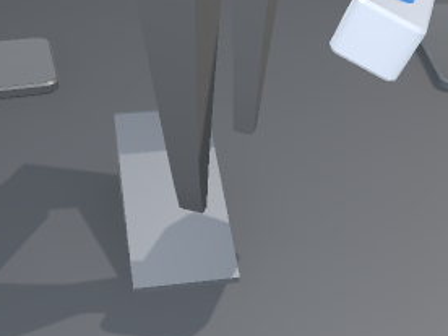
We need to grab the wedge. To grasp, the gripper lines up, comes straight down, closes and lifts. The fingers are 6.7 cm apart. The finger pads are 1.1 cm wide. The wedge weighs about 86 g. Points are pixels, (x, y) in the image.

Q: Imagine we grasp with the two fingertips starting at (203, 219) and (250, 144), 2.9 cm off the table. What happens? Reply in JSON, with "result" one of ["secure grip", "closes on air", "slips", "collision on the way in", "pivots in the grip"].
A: {"result": "closes on air"}
